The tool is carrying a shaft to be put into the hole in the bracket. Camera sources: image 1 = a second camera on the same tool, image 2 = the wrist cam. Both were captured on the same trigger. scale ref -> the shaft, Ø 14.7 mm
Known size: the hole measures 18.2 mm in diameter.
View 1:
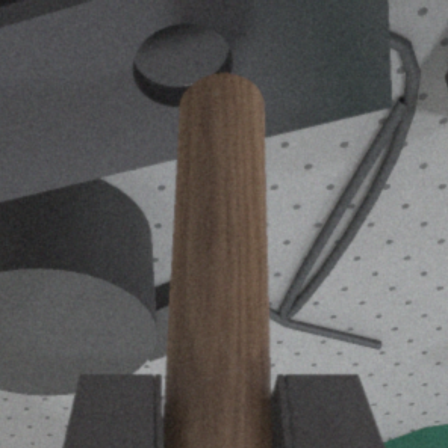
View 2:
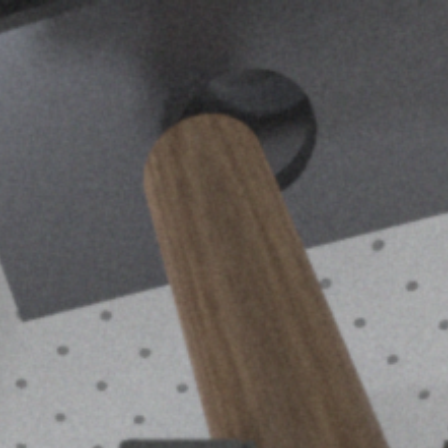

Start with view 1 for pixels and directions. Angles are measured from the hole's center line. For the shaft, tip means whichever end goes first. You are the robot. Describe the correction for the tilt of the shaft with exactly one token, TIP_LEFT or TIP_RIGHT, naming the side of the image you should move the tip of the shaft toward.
TIP_LEFT
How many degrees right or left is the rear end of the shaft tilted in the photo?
5° left.
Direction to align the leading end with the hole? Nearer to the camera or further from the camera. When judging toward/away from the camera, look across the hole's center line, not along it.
Nearer
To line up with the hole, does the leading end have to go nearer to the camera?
Yes
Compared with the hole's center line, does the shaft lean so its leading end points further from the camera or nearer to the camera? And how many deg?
3 deg further
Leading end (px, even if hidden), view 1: (221, 101)
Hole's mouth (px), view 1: (182, 67)
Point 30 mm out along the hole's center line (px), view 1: (193, 192)
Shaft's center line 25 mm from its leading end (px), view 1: (220, 204)
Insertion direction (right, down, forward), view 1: [-0.02, -0.87, 0.48]
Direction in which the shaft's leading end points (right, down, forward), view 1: [0.07, -0.85, 0.52]
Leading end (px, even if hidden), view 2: (200, 164)
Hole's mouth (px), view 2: (245, 139)
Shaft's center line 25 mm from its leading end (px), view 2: (239, 276)
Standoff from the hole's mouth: 8 mm
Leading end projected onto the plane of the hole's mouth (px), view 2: (195, 135)
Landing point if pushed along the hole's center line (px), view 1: (218, 69)
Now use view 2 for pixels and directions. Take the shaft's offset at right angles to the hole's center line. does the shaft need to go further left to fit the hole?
no
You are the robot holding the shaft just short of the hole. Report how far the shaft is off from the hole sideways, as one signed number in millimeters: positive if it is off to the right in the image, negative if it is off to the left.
-6 mm
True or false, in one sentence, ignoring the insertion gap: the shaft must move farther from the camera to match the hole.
True, it must move farther from the camera.
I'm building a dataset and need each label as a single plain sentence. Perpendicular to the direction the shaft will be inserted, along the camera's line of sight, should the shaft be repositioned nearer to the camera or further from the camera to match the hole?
It should be repositioned further from the camera.
